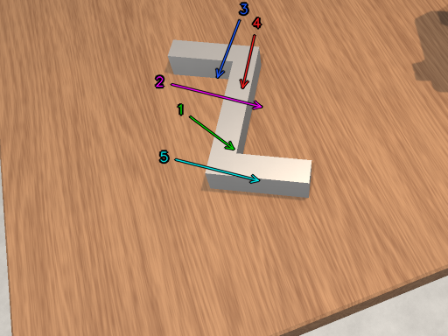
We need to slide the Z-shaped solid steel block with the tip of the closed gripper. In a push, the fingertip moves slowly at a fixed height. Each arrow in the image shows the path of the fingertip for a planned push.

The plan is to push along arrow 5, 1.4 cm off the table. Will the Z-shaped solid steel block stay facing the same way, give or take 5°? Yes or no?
No

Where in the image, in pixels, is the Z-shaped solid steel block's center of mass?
[236, 113]

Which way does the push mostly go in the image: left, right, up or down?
right

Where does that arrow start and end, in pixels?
From [175, 159] to [258, 180]
